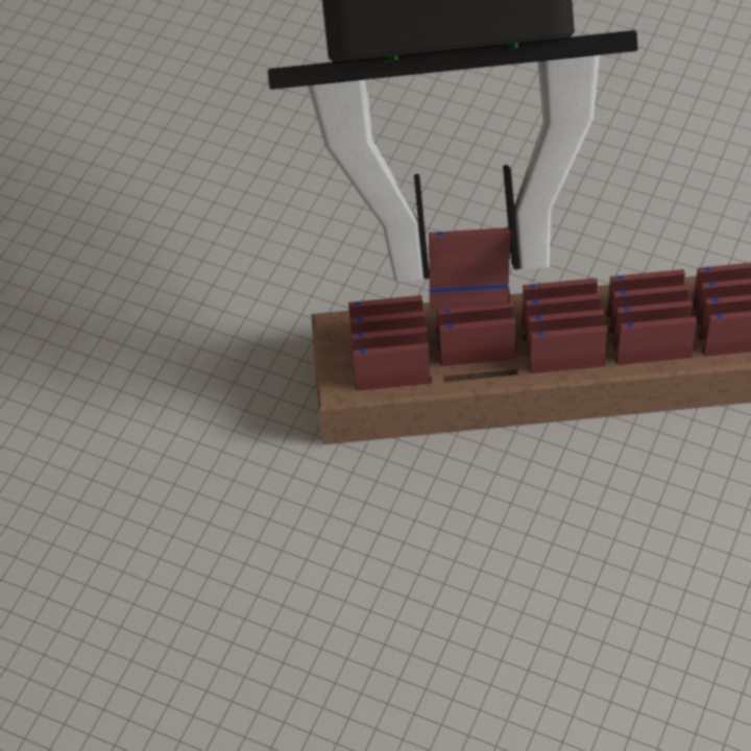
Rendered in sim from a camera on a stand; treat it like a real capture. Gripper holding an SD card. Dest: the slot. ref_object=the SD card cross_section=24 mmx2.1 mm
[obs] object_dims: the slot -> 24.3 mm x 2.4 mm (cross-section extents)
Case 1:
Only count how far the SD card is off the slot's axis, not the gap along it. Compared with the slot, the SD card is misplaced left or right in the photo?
Left
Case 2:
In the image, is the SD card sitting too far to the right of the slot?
No
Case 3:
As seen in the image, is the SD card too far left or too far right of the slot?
Too far left
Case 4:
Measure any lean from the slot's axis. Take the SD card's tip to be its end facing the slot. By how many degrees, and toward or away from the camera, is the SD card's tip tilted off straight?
5 degrees, toward the camera.
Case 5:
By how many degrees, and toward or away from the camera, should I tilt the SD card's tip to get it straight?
5 degrees, away from the camera.
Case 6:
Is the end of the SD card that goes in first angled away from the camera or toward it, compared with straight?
toward
